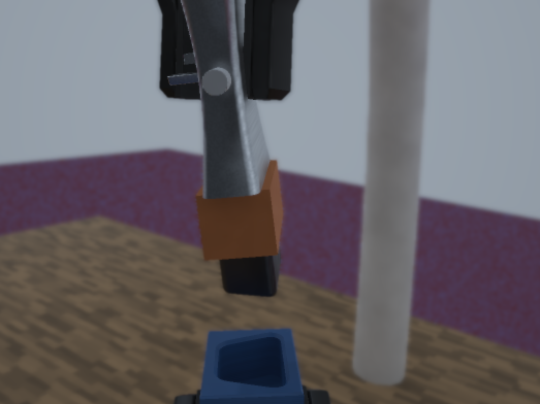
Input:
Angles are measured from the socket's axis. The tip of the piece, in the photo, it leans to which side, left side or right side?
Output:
right
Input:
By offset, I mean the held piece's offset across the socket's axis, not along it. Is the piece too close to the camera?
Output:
No.
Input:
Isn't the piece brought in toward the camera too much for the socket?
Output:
No
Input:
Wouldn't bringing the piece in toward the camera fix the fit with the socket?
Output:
Yes
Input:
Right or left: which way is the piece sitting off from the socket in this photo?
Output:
right
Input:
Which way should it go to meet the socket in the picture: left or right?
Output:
Left
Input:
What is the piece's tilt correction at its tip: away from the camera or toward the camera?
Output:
The tip needs 3° toward the camera.
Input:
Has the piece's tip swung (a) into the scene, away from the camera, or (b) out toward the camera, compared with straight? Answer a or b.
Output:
a
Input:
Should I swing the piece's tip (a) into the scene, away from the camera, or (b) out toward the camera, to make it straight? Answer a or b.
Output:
b
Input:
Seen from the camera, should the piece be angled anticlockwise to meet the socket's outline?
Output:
Yes
